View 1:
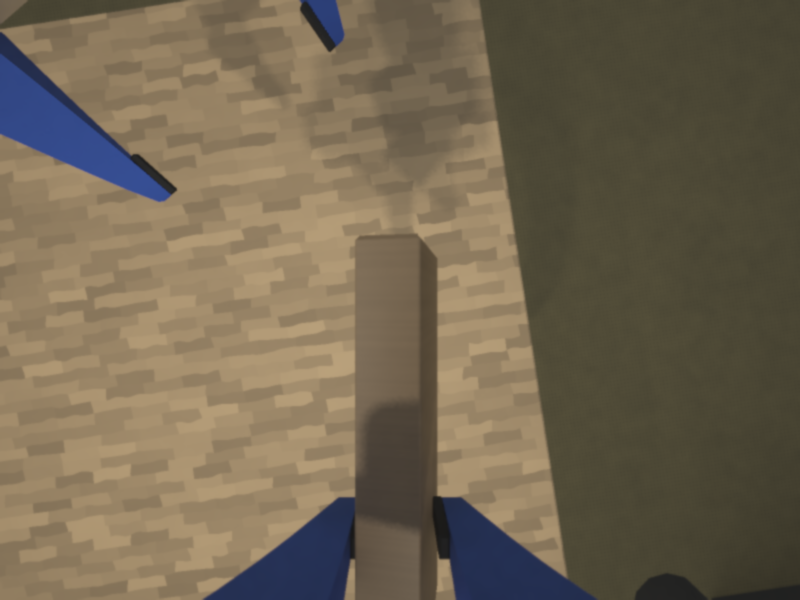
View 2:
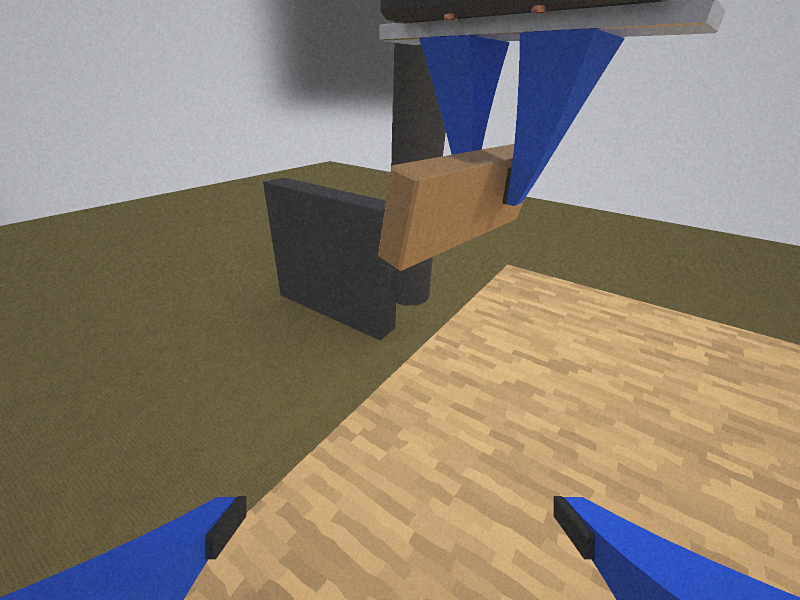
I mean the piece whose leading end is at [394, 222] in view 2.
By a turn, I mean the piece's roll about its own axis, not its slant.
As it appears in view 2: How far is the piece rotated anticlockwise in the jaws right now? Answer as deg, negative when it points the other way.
-11
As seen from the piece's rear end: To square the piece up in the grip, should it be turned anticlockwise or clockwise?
Clockwise
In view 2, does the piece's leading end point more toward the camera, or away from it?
Toward
